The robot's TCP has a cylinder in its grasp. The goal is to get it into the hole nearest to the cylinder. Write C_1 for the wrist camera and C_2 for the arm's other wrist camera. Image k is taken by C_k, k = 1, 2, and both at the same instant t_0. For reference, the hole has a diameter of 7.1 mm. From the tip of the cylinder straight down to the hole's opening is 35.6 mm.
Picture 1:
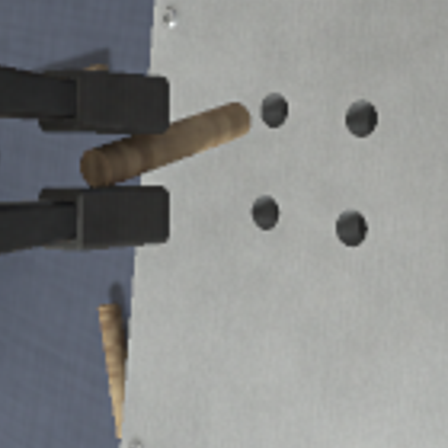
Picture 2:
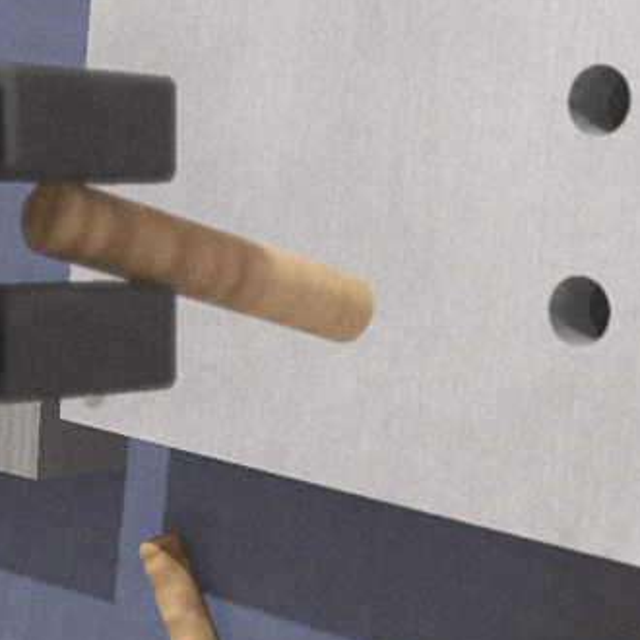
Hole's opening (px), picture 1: (361,118)
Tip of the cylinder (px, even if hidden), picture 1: (238,118)
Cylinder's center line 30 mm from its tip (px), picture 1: (111,163)
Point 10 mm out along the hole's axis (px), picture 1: (330,116)
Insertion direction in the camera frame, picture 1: [0.65, 0.00, 0.76]
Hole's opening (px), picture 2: (579,311)
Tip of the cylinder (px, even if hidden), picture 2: (352,311)
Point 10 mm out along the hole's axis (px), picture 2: (522,314)
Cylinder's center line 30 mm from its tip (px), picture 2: (80,225)
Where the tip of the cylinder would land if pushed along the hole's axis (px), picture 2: (579,299)
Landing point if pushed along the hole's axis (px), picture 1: (361,124)
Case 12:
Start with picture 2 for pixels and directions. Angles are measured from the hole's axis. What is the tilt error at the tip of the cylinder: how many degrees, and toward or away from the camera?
2° toward the camera
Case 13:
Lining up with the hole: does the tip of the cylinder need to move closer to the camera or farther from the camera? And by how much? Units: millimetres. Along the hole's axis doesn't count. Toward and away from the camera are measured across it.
Farther, 0.1 mm
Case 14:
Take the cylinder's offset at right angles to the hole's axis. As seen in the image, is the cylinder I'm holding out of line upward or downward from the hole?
upward
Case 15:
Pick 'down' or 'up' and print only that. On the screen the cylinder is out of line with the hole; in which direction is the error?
up
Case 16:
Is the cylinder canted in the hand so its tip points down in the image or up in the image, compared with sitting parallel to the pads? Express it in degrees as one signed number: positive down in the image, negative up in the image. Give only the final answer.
14
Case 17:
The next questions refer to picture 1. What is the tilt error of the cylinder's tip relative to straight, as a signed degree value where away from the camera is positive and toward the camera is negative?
+4°
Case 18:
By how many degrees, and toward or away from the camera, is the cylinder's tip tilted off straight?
4 degrees, away from the camera.
